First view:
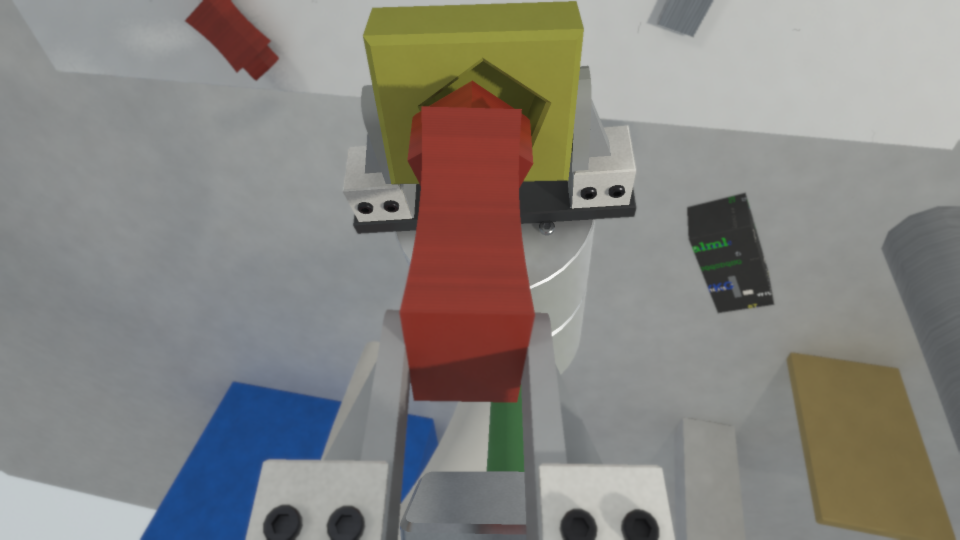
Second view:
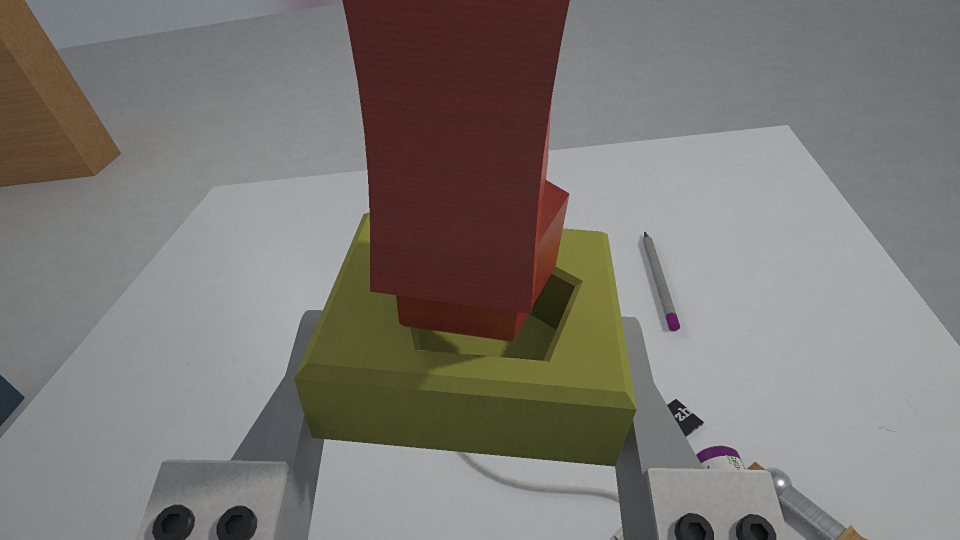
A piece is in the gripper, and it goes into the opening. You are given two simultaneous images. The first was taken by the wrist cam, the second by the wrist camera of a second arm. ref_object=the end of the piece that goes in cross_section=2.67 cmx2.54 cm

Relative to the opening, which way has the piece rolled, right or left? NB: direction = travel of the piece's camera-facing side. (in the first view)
Right
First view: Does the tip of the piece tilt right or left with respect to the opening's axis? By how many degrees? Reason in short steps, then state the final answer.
Tip at [471, 129]
50 mm back along its center line: [467, 309]
If it were straight, that would be at [465, 291]
The difference has a component of 1.8 px right
At about 5.62 px/mm, that's 1.8 / 5.62 = 0.3 mm
Its rear end leans asin(0.3 / 50) = 0° that way
Answer: 0°
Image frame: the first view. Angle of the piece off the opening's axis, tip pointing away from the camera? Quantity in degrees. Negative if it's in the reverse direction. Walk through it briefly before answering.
If it were straight, the piece would be seen about 33° from end-on
It's seen about 39° from end-on
Its rear end leans 39 - 33 = 6° farther from the camera, so its tip points closer to the camera
Answer: -6
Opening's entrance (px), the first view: [484, 123]
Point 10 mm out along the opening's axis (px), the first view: [484, 148]
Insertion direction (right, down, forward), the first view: [0.01, -0.74, 0.68]
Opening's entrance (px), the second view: [488, 293]
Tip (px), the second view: [468, 279]
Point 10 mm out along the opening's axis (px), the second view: [491, 244]
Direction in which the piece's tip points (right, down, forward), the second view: [-0.04, 0.69, 0.72]
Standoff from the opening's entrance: 2.5 mm
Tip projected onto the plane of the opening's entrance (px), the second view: [468, 291]
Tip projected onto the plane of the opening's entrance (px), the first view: [471, 123]
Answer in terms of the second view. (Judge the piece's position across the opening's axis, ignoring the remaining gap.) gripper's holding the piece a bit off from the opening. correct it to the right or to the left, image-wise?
to the right
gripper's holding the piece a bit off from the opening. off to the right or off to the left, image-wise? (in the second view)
to the left
